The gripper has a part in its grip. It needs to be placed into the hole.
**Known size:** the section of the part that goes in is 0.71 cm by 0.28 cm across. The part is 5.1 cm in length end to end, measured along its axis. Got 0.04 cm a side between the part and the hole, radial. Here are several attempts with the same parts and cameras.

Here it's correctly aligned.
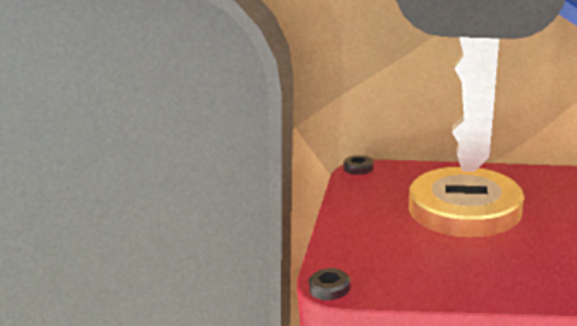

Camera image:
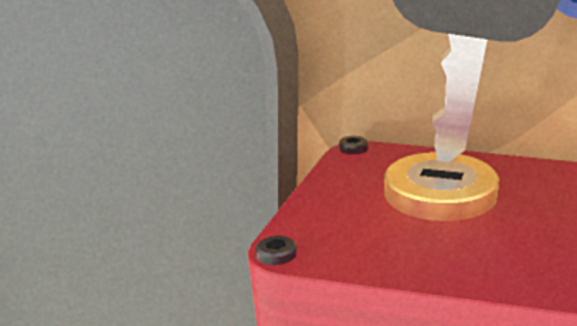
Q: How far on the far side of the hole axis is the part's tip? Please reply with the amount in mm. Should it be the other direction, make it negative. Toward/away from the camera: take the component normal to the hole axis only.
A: 2.2
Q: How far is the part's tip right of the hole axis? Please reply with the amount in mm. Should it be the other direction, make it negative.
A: 0.2
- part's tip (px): (443, 157)
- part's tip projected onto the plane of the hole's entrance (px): (443, 169)
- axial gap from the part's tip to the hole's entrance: 2.5 mm

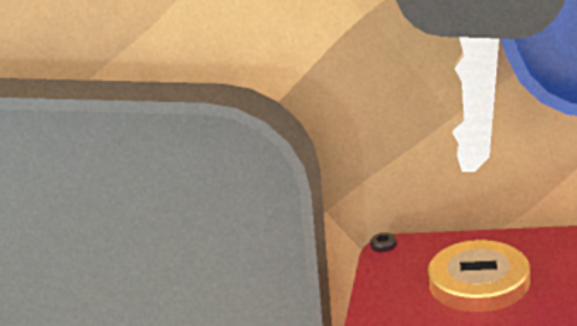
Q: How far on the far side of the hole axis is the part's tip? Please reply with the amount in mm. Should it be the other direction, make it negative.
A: -6.1
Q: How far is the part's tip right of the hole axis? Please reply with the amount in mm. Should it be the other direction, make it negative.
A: -1.3
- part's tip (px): (467, 168)
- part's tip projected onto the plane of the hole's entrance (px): (472, 282)
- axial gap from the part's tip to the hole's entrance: 25.5 mm
